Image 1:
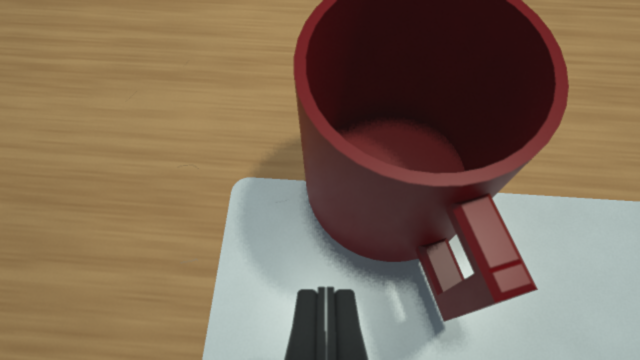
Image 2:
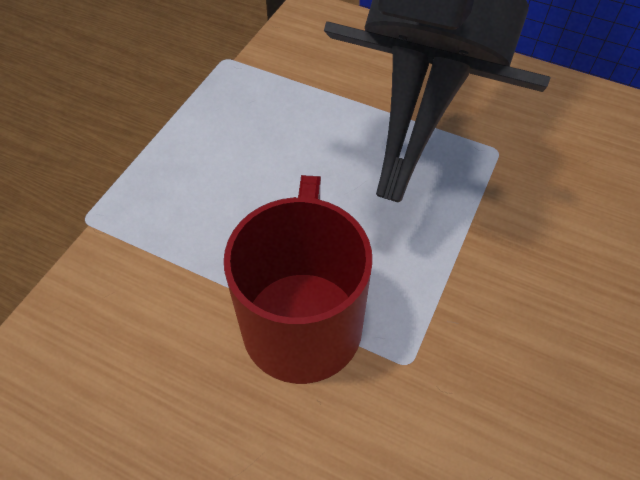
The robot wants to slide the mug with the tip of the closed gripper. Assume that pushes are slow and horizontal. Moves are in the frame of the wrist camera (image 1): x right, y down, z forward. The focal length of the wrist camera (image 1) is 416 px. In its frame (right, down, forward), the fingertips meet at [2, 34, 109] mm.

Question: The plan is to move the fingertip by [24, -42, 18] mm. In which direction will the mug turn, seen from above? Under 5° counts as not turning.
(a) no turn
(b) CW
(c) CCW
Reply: a

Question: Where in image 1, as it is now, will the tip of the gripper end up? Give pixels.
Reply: [403, 152]

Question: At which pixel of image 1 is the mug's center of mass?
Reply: [406, 156]

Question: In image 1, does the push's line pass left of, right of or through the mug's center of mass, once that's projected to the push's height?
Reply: Through it

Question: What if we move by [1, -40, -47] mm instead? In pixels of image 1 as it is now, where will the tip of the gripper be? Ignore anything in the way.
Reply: [340, 137]

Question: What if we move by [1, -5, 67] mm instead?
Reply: [326, 247]

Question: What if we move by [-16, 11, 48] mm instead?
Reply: [282, 299]
